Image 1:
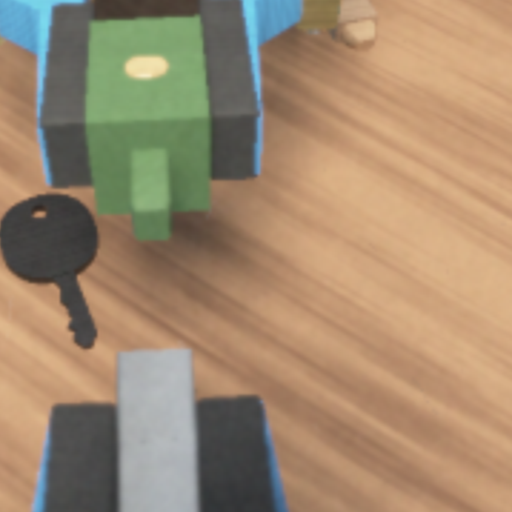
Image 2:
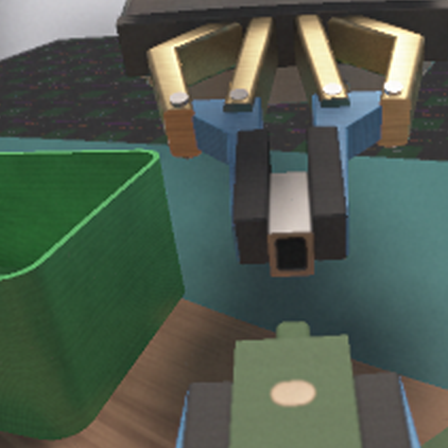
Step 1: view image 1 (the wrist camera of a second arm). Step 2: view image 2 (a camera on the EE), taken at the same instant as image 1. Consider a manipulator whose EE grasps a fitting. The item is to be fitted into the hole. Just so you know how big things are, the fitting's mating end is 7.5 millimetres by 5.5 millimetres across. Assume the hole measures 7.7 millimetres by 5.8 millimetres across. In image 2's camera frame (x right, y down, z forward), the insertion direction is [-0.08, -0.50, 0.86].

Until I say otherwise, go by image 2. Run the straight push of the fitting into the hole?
Yes. It's lined up and straight, so slide it straight in.
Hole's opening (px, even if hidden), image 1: (156, 375)
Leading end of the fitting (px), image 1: (152, 225)
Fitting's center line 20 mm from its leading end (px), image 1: (149, 126)
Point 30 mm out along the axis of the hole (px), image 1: (151, 194)
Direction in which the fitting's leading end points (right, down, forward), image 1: [0.05, 0.68, -0.73]
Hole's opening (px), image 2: (291, 254)
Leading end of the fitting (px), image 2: (293, 335)
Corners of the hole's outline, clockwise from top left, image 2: (275, 239), (305, 237), (306, 269), (278, 270)
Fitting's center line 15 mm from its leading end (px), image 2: (295, 398)
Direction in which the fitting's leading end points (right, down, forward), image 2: [-0.08, -0.50, 0.86]
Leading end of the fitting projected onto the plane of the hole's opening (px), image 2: (291, 254)
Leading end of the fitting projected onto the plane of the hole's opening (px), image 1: (156, 375)
